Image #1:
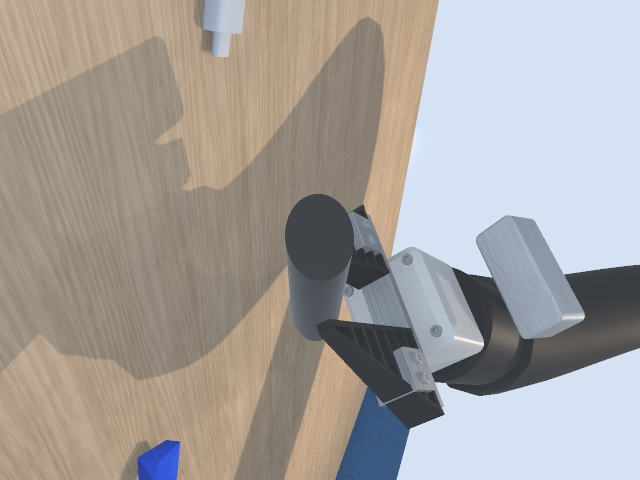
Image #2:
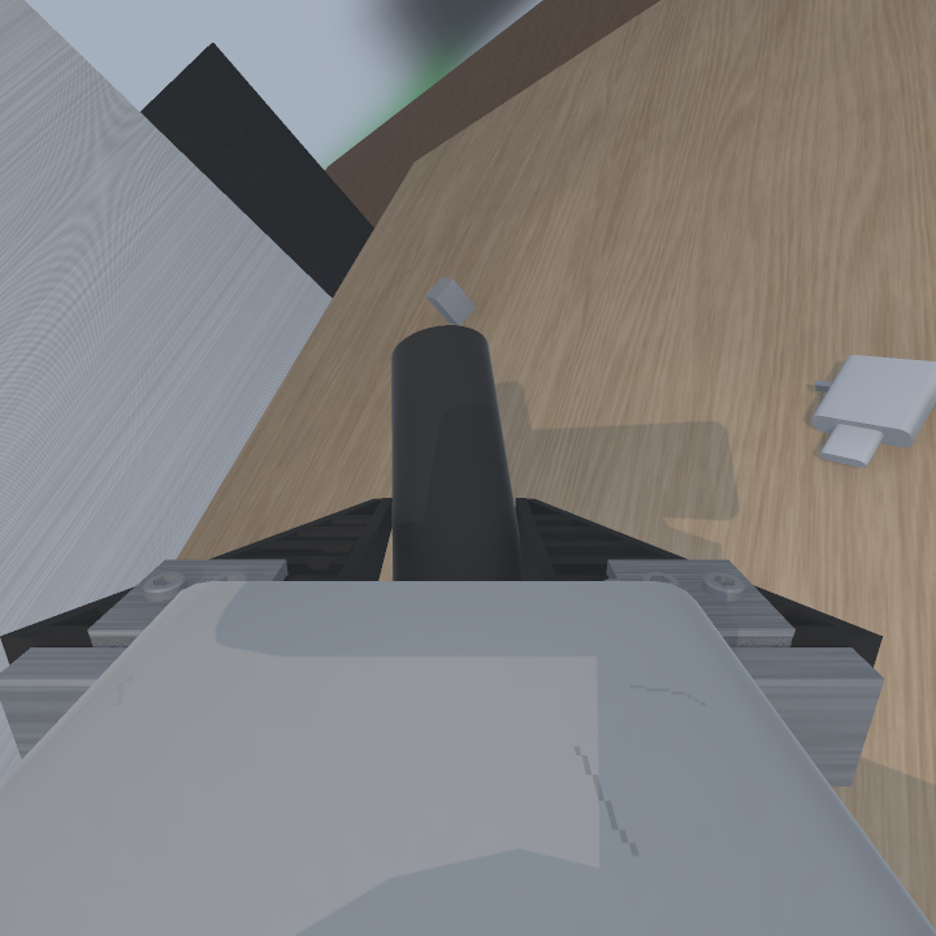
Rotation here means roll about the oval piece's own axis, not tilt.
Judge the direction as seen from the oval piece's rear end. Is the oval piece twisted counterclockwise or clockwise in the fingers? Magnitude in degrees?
counterclockwise, 13°
